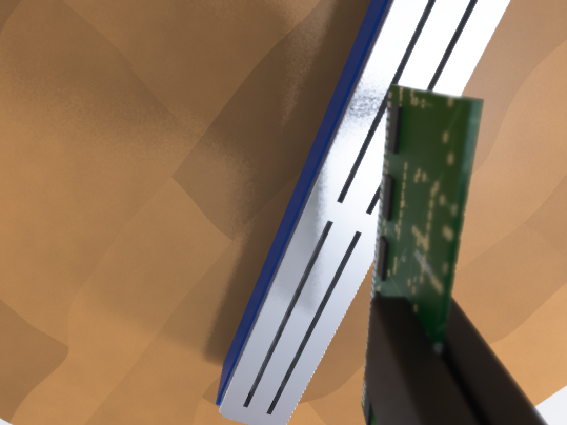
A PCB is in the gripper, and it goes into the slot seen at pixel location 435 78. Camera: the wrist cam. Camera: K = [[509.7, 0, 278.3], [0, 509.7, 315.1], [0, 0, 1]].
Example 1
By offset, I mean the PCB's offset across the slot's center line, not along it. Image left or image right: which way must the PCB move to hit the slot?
Image right
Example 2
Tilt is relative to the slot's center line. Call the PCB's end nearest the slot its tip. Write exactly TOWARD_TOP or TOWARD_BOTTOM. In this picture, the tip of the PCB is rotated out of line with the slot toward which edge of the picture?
TOWARD_BOTTOM
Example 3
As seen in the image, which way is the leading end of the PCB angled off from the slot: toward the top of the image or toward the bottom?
bottom
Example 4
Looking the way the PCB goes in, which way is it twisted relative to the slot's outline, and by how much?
Counterclockwise, 21°
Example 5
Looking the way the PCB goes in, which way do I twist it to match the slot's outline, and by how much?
Clockwise, 21°
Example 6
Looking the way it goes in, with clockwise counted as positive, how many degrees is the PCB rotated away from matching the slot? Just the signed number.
-21
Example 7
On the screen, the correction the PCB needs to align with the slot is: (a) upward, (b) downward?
(a) upward
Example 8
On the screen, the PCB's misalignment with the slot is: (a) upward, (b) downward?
(b) downward
